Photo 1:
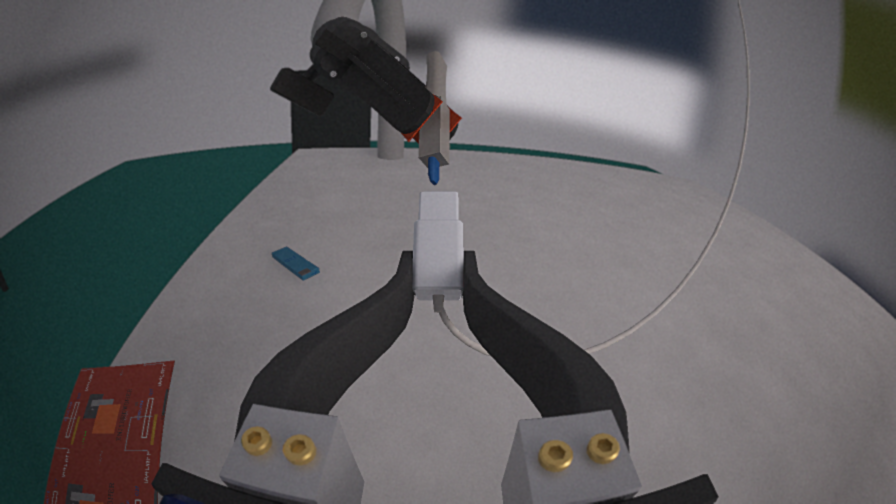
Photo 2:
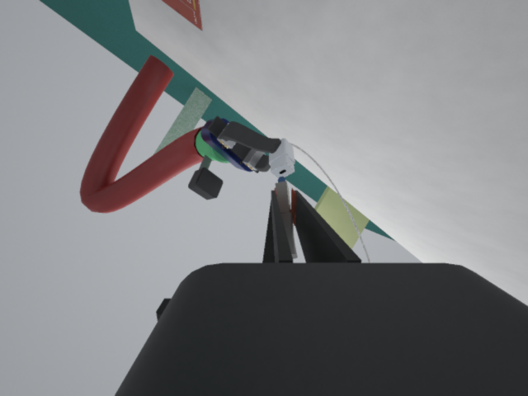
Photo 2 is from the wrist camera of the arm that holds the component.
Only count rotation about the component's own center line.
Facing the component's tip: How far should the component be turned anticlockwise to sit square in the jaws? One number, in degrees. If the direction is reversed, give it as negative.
+16
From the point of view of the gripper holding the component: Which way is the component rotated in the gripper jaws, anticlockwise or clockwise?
Anticlockwise
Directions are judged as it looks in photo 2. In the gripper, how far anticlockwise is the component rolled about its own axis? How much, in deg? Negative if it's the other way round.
+16
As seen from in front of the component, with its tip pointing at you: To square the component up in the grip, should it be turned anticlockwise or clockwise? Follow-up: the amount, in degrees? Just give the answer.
Anticlockwise, 16 deg
